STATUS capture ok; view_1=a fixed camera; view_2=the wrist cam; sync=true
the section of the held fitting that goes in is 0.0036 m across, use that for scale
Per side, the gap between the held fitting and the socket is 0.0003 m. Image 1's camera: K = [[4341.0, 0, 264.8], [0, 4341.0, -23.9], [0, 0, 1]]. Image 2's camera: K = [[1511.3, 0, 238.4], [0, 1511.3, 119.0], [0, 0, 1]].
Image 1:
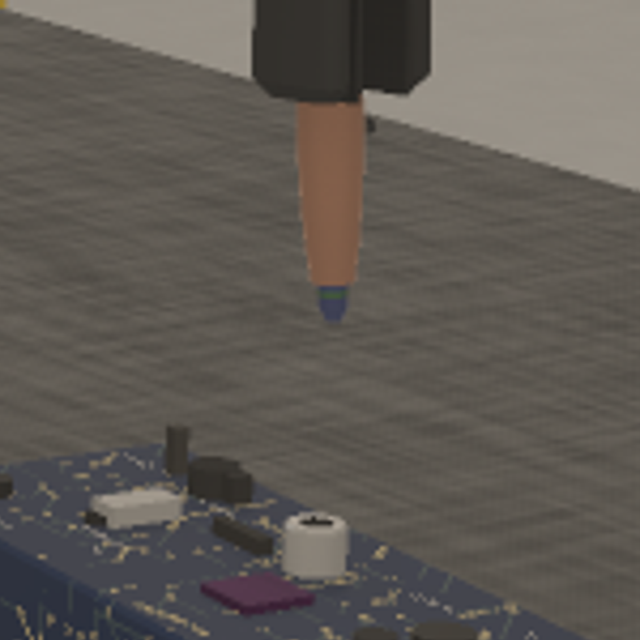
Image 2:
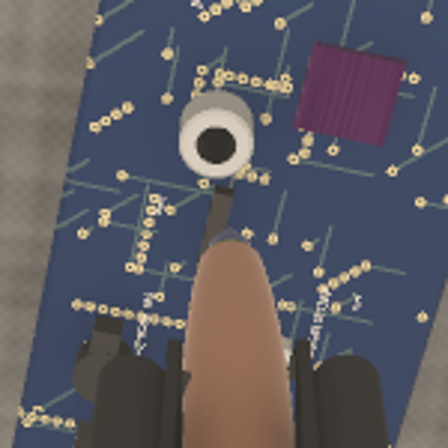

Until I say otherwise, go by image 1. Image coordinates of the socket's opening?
(316, 522)

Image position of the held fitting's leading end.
(333, 320)

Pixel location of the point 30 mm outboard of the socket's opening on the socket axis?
(330, 274)

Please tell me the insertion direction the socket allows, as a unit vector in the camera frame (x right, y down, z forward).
[-0.05, 0.98, 0.17]

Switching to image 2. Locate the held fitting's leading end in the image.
(229, 238)

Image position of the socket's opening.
(216, 145)

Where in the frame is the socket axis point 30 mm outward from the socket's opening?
(211, 288)

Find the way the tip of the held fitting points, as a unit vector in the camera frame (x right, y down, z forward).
[-0.03, -0.45, 0.89]

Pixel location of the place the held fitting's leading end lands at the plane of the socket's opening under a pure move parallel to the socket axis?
(231, 125)

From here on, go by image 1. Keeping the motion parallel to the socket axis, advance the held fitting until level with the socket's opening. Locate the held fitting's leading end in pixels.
(321, 529)

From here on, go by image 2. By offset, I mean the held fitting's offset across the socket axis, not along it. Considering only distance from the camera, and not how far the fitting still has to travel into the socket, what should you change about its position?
Move it farther from the camera

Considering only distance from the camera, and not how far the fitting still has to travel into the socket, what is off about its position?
It is too close to the camera

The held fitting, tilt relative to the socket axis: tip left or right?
left

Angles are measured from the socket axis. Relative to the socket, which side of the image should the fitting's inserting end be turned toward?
Right

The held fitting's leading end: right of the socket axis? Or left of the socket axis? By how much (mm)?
right, 1 mm

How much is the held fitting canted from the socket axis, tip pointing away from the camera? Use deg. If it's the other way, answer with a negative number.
-4
